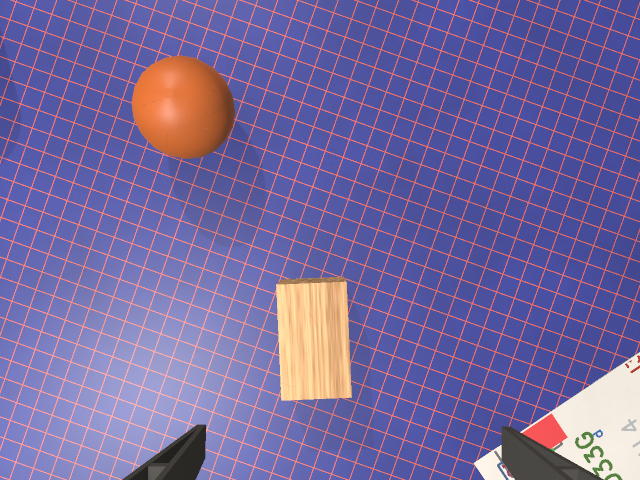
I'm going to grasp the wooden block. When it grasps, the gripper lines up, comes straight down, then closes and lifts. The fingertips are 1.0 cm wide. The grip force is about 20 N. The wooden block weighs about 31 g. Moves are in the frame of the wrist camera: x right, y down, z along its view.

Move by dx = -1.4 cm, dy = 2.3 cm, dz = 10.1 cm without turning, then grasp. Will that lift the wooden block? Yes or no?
No
